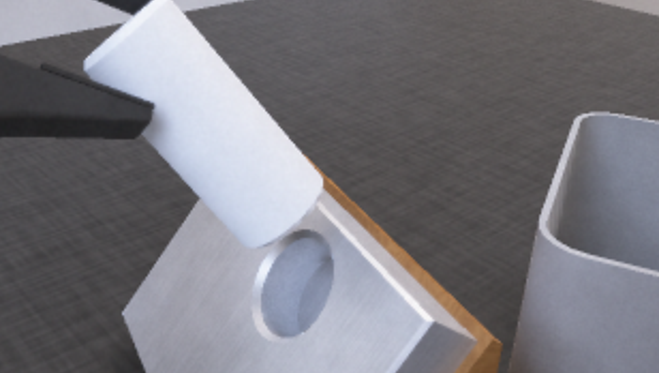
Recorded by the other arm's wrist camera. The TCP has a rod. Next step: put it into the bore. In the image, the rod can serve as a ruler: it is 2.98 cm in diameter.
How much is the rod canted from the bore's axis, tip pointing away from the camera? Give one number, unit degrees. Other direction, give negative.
-15
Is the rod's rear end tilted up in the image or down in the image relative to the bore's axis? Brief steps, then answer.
Tip at (286, 215)
50 mm back along its center line: (171, 84)
If it were straight, that would be at (144, 142)
The difference has a component of 68.6 px up in the image
At about 3.81 px/mm, that's 68.6 / 3.81 = 18.0 mm
Its rear end leans asin(18.0 / 50) = 21° that way, so its tip points down in the image
Answer: up
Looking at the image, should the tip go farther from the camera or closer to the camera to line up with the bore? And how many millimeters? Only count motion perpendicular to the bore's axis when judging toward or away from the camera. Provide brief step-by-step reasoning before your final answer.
Tip at (286, 215), bore at (290, 284)
Gap along the axis ≈ 15.1 mm
Pushed straight in, it lands at (322, 233)
Its miss has a component of 7.4 px closer to the camera
Scale that way ≈ 2.15 px/mm
Offset = 7.4 / 2.15 = 3.4 mm
Answer: 3.4 mm farther
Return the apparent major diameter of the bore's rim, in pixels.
105
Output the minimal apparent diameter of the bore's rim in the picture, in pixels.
66
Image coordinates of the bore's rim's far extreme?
(263, 269)
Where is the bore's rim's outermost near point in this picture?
(321, 301)
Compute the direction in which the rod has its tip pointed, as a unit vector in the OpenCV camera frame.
[0.63, 0.73, 0.25]
